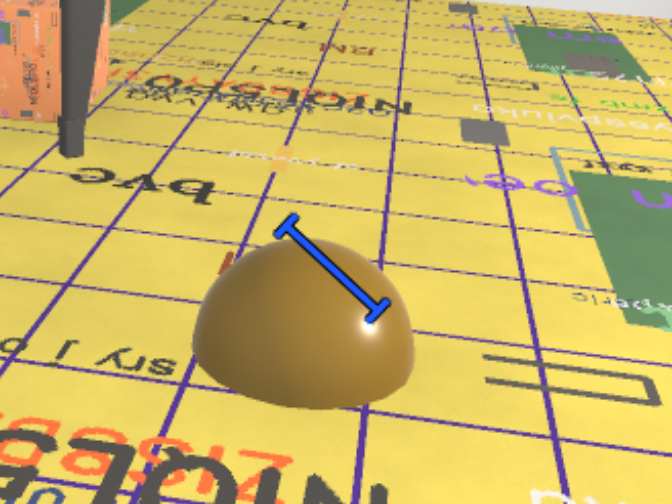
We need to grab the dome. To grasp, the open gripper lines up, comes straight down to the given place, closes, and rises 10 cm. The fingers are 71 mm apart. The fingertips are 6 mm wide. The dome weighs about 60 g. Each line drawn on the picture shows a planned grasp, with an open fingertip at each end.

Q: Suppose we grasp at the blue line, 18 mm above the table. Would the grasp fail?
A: Yes.
